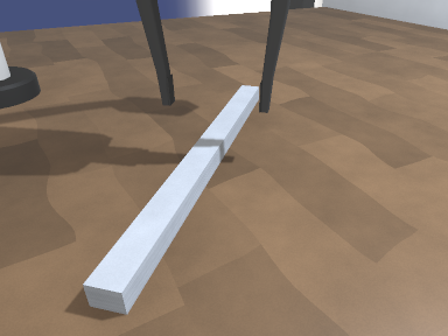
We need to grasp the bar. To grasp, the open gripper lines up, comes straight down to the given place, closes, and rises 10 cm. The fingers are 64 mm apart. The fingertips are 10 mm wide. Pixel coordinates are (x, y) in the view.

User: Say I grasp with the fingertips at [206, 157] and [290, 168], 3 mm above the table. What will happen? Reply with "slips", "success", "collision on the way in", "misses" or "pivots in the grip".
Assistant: collision on the way in
